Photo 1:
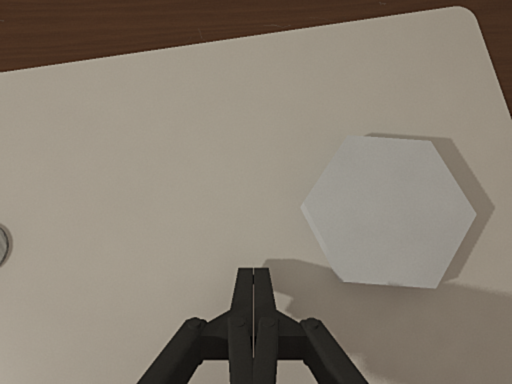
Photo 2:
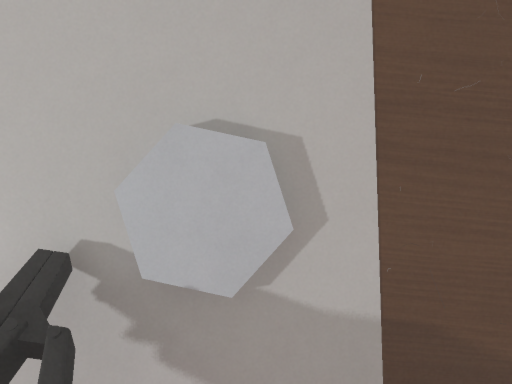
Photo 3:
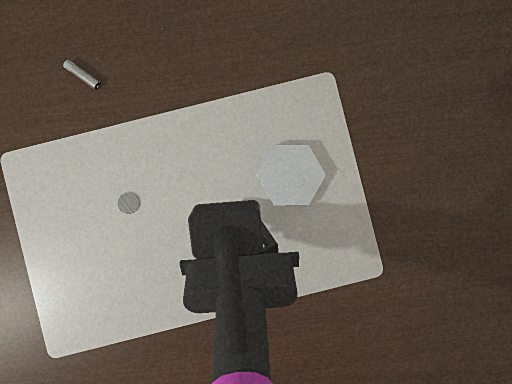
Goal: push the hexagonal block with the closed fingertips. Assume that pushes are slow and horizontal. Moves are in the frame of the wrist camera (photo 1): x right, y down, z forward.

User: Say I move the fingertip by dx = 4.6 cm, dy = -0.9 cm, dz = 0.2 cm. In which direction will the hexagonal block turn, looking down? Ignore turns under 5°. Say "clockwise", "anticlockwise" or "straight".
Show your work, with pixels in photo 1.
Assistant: The push goes from [253, 277] to [356, 257].
In photo 1, it goes mostly right.
The center of mass is at [385, 210].
The push's line passes below the center of mass.
Pushing right, below the center of mass, turns it counterclockwise.
Answer: anticlockwise

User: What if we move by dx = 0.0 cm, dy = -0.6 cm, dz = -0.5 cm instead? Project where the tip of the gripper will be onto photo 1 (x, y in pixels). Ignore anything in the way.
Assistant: [253, 267]

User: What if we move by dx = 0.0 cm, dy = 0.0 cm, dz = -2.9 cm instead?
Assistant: [253, 294]

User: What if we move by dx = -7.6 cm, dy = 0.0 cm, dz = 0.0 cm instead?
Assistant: [81, 277]
